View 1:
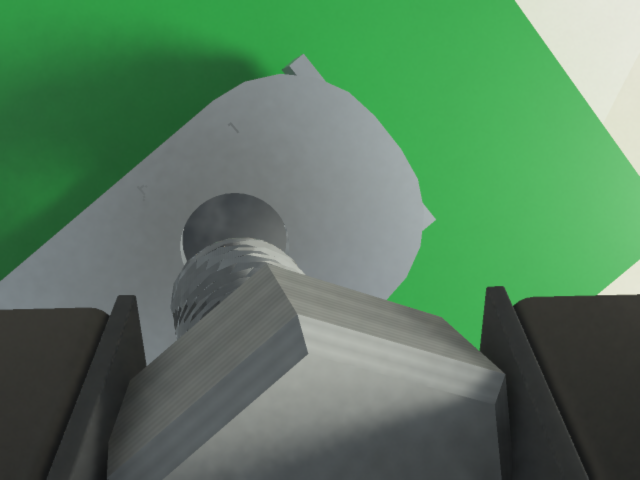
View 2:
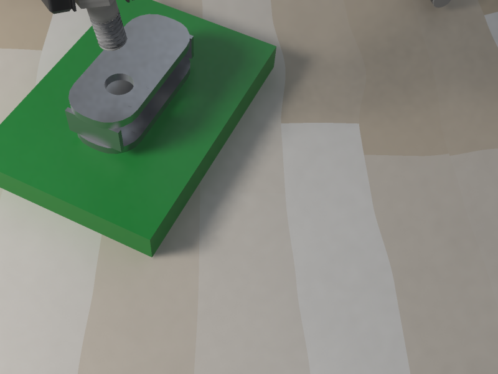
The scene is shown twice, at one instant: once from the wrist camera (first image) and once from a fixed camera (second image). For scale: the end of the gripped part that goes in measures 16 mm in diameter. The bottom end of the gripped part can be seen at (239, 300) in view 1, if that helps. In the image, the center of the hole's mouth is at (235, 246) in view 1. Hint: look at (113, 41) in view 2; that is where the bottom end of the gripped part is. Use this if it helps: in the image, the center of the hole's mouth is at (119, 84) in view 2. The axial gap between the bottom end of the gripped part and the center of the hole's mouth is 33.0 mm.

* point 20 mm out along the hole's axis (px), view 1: (237, 275)
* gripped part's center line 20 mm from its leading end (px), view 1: (268, 370)
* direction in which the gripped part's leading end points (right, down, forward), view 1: [-0.23, -0.25, 0.94]
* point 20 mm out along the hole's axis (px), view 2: (115, 59)
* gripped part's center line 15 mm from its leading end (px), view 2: (106, 19)
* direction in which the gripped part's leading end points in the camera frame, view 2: [0.07, 0.58, 0.81]
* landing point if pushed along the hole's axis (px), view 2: (119, 84)
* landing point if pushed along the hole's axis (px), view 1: (235, 246)
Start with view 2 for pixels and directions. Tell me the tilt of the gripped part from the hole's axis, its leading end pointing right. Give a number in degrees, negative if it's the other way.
7
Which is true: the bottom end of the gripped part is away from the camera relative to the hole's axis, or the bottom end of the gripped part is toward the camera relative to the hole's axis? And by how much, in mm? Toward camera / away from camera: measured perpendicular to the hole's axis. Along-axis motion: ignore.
0 mm
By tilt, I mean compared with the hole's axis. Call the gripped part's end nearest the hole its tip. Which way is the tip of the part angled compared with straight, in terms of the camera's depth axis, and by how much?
Toward the camera, 3°
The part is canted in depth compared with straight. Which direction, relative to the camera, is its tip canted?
Toward the camera
